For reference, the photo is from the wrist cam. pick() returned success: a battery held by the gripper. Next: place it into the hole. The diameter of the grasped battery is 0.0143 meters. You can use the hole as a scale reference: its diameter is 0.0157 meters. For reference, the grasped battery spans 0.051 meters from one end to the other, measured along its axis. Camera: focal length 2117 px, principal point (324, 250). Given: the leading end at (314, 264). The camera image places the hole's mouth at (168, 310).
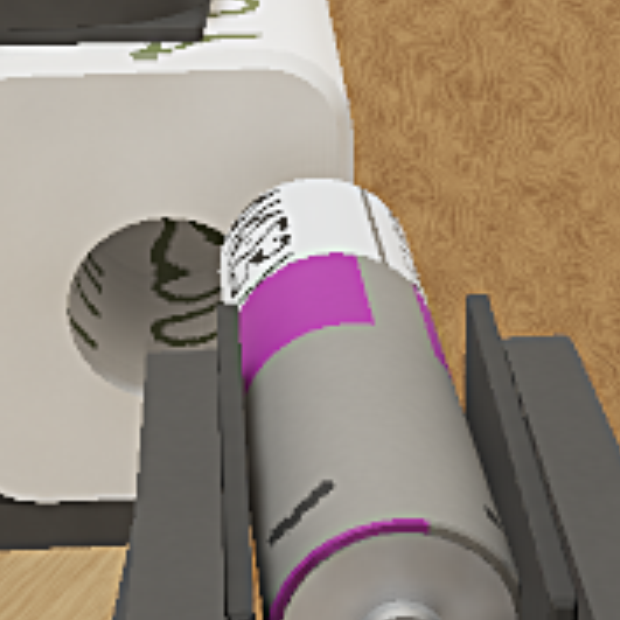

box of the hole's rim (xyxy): [67, 218, 268, 400]
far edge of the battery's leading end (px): (317, 349)
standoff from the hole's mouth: 4 mm
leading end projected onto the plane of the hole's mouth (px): (311, 243)

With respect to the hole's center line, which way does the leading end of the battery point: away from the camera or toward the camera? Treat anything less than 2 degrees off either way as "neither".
neither

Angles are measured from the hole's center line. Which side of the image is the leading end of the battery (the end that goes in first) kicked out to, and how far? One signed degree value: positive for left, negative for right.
2°

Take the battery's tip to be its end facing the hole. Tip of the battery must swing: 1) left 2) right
2

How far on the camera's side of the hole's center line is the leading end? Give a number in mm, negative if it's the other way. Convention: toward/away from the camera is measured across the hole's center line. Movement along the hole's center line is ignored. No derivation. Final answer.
+5

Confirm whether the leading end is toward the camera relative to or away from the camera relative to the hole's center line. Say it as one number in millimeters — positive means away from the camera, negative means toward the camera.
-5
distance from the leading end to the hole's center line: 12 mm
